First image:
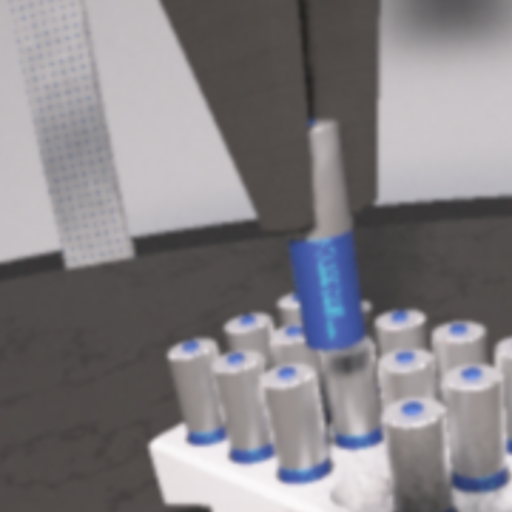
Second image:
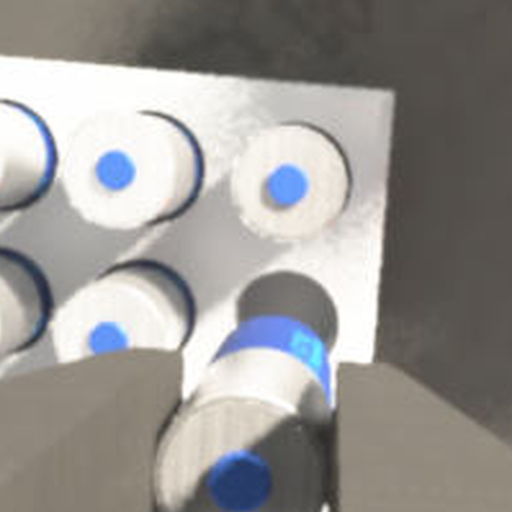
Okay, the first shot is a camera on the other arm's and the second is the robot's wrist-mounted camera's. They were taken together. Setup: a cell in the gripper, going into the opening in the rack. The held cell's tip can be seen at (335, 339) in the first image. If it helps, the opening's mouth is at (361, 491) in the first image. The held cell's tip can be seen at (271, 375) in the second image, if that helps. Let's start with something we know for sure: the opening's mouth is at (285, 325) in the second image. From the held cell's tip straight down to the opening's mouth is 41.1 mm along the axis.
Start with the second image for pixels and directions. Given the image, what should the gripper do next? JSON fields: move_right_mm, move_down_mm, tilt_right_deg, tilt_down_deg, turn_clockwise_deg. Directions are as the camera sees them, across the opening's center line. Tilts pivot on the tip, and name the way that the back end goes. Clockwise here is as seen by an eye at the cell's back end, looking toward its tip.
{"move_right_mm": -0.1, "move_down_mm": -0.7, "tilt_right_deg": 0, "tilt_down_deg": 0, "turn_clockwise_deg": 0}
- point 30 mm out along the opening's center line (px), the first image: (344, 383)
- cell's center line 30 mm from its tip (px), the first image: (317, 214)
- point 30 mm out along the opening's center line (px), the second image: (275, 355)
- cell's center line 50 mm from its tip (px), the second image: (240, 480)
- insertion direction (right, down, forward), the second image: [0.00, -0.20, 0.98]
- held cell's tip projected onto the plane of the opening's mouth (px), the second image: (285, 329)
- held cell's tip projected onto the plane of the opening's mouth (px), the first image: (359, 490)
